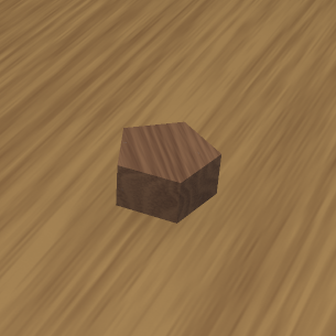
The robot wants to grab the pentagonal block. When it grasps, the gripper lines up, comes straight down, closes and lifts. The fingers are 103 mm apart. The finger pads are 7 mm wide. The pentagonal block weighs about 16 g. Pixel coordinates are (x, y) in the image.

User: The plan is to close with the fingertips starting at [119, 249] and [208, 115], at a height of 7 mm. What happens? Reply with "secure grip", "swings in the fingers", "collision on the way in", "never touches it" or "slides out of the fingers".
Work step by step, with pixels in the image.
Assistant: Way in: clear.
The fingers overlap it by 13 mm from their tips.
Width at the pads: 41 mm
Once gripped, the pads press on it head-on.
Weight: about 16 g
Center of mass: [163, 169], 3 mm horizontally from the middle of where it's gripped
The pads can hold that.
Answer: secure grip
